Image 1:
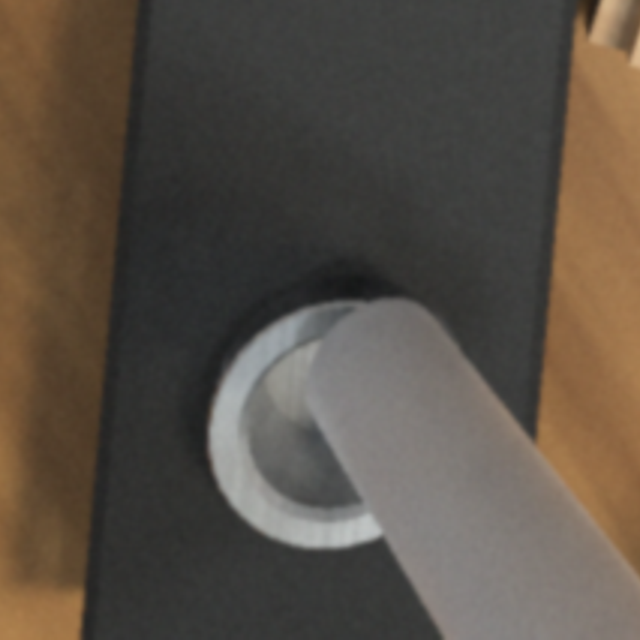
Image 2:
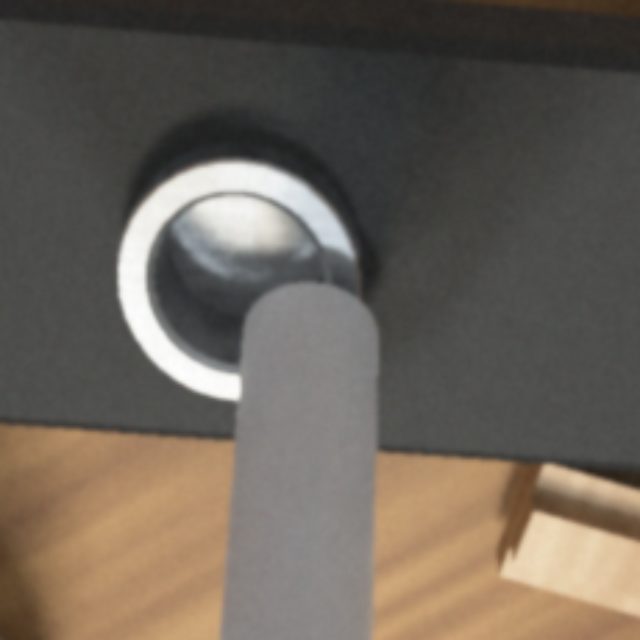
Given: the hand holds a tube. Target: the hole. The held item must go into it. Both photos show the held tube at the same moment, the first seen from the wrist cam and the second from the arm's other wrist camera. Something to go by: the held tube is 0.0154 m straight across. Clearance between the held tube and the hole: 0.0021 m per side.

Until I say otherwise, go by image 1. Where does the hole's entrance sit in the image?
(337, 427)
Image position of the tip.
(376, 369)
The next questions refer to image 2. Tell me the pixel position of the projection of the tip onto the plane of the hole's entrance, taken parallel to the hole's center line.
(312, 323)
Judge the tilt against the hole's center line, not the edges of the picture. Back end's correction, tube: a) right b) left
b
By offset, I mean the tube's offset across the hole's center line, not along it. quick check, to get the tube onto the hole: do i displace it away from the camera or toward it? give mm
toward the camera, 2.6 mm
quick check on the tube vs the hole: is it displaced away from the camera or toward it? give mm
away from the camera, 2.6 mm
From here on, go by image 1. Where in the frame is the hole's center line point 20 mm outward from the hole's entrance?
(323, 535)
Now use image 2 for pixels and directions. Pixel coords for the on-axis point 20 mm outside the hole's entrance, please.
(224, 353)
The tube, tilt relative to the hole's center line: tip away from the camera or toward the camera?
Toward
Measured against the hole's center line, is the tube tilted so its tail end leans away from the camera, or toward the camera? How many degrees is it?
20.1 deg away
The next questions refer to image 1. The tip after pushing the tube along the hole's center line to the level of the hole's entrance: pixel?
(378, 350)
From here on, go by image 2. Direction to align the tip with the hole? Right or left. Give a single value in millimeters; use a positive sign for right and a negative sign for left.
-9.0
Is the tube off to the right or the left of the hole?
It's off to the right.
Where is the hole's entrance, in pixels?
(238, 286)
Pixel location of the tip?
(311, 336)
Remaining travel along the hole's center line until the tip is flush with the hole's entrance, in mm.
4.1 mm
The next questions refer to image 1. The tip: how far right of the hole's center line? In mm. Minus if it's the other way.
3.5
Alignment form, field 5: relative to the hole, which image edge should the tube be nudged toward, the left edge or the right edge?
Left edge
